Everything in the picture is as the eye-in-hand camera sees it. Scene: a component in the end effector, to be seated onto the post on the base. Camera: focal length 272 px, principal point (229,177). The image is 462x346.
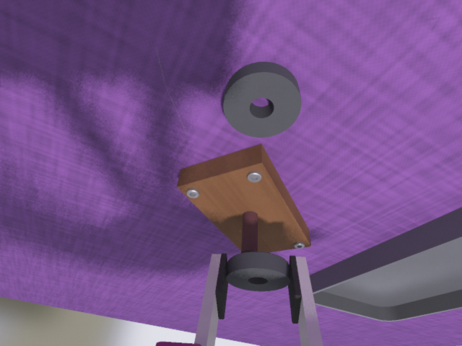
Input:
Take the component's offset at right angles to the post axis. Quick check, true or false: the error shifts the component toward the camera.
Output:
True
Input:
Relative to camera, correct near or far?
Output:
Far
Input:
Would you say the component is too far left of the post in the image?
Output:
No
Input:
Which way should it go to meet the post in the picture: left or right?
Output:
Left
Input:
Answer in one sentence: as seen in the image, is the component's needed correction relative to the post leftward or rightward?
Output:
Its needed correction is leftward.
